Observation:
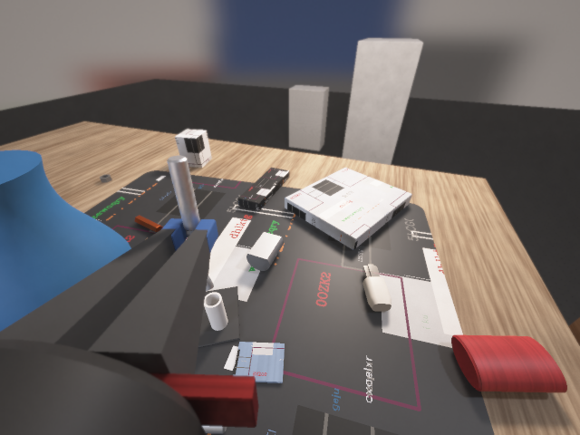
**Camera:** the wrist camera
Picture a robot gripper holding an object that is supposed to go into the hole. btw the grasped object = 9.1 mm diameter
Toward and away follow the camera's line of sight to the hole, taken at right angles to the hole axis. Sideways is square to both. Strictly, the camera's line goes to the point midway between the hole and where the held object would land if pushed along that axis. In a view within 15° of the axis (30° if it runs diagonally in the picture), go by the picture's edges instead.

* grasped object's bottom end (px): (207, 288)
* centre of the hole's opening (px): (212, 299)
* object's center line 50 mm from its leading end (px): (192, 225)
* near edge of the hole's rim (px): (214, 305)
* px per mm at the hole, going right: 1.6
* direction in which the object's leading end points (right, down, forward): [-0.01, 0.85, 0.52]
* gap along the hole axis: 9.6 mm
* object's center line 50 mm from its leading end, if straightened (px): (189, 231)
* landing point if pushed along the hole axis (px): (209, 297)
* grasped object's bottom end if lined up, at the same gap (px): (209, 291)
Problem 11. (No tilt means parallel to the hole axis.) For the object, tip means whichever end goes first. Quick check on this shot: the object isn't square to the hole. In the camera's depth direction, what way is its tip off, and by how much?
Toward the camera, 5°
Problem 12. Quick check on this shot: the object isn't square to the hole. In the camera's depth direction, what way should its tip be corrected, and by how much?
Away from the camera, 5°
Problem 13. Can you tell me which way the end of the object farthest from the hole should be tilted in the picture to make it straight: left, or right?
Left
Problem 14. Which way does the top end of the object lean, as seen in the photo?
Right
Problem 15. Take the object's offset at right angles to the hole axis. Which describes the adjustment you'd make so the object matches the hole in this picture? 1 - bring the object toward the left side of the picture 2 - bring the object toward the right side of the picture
2
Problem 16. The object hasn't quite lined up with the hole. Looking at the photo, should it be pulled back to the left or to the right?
It should be pulled back to the right.
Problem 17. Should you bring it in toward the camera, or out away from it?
In toward the camera
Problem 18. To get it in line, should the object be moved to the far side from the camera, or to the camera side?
To the camera side, 2.8 mm.
